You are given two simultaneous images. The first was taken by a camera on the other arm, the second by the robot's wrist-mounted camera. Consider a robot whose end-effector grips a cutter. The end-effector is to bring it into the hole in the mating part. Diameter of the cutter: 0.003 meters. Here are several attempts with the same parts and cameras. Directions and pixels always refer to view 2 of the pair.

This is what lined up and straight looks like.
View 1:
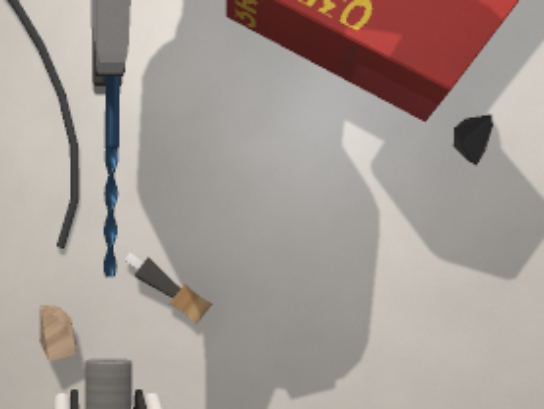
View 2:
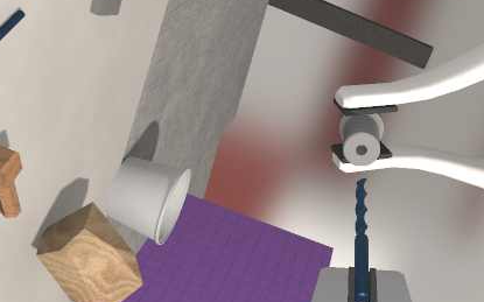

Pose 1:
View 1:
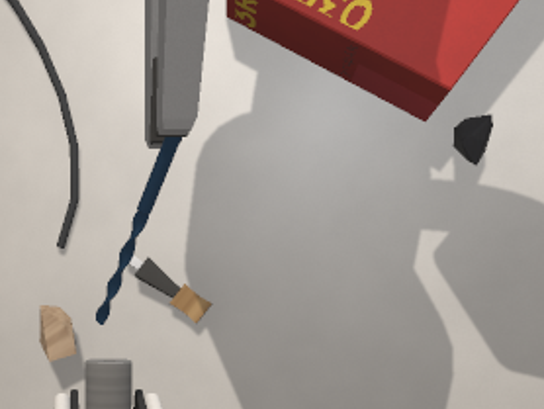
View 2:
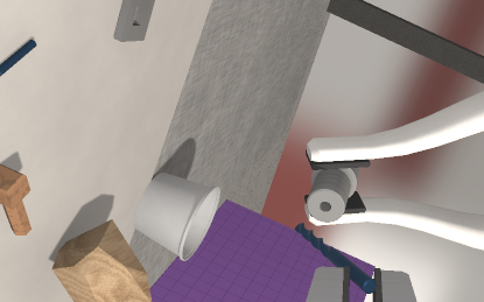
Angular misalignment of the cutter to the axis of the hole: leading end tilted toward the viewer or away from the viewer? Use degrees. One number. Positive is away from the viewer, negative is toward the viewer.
26
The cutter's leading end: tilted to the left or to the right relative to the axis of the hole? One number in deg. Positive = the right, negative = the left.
-22
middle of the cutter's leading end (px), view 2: [299, 226]
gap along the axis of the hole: 8.7 mm
